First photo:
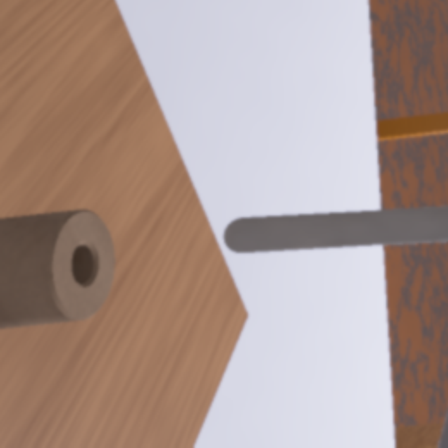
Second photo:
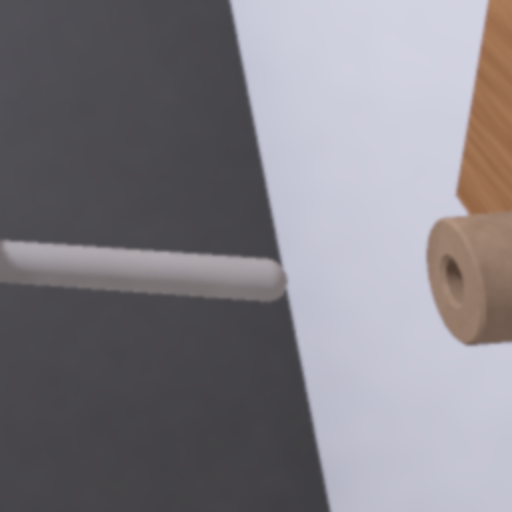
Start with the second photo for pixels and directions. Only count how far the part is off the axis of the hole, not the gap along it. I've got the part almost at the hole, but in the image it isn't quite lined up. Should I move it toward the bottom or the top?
bottom

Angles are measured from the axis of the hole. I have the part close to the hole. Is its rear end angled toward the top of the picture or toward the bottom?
Top

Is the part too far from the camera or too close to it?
Too far from the camera, by 1.8 mm.
